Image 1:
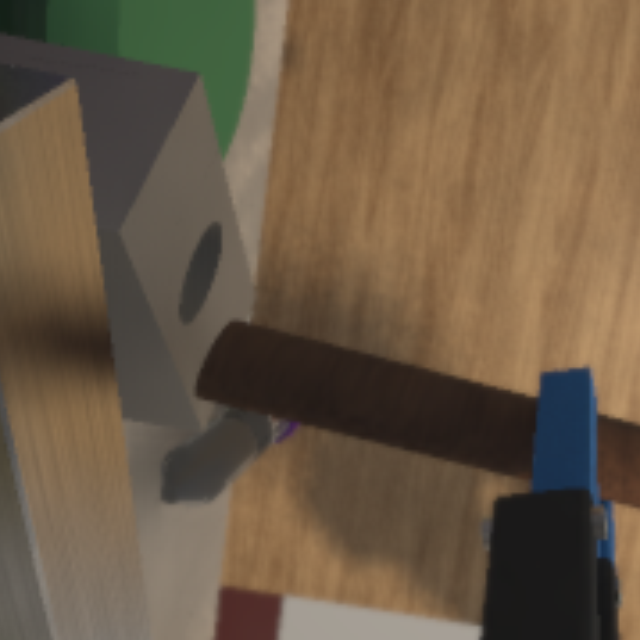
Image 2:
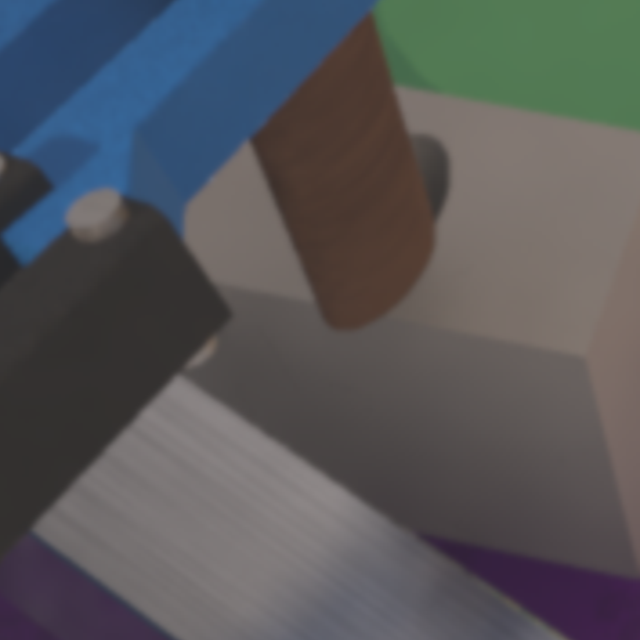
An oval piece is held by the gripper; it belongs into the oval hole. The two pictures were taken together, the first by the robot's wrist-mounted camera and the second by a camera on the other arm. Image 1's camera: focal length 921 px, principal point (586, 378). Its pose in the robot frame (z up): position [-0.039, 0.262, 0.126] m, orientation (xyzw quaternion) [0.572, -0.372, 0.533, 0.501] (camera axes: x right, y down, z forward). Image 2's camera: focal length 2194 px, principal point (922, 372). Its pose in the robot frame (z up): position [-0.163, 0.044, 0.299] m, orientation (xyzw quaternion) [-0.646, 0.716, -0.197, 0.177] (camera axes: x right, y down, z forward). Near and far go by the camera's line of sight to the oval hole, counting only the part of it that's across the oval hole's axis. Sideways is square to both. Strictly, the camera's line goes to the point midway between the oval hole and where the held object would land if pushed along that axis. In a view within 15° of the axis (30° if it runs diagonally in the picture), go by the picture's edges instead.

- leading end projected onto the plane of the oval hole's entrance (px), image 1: (179, 350)
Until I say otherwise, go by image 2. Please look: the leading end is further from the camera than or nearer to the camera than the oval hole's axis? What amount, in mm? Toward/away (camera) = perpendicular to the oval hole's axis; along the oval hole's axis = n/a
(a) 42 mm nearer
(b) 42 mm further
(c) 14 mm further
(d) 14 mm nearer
d
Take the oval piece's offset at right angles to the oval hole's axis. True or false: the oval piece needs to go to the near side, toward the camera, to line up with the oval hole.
False
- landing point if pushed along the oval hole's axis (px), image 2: (390, 299)
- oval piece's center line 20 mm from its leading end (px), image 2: (349, 184)
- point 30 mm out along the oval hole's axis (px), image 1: (365, 302)
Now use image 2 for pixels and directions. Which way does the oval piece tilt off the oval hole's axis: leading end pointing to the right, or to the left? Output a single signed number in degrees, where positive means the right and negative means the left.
-1
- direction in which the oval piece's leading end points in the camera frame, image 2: [-0.05, 0.45, 0.89]
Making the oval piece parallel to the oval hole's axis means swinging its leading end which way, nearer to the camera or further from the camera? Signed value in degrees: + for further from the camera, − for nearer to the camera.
-5
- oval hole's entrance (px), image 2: (396, 200)
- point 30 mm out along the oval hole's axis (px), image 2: (344, 54)
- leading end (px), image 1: (217, 357)
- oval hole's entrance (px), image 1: (201, 272)
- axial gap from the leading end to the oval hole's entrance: 7 mm
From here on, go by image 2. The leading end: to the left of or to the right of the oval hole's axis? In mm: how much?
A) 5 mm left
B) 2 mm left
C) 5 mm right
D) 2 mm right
A
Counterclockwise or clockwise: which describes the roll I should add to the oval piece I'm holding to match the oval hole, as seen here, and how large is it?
Counterclockwise, 17°.
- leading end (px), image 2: (379, 269)
